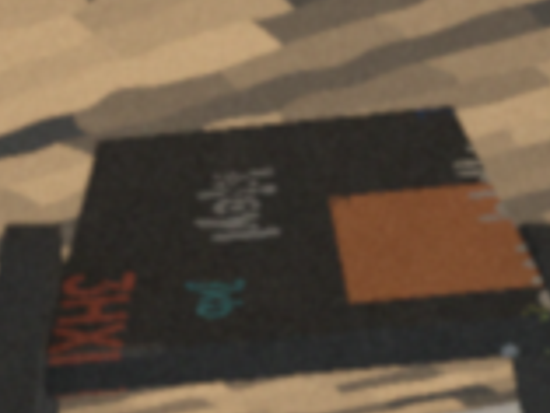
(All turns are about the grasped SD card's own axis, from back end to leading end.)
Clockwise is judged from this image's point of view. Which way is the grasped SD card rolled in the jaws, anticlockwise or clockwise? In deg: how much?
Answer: anticlockwise, 6 deg
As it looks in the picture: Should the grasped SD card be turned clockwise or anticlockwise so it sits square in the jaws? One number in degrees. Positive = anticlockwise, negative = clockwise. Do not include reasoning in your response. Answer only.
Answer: -6
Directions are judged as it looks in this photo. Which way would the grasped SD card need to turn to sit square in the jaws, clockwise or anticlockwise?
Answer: clockwise
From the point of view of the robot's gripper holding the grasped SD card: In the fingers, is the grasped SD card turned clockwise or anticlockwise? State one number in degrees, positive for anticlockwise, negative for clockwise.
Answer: +6
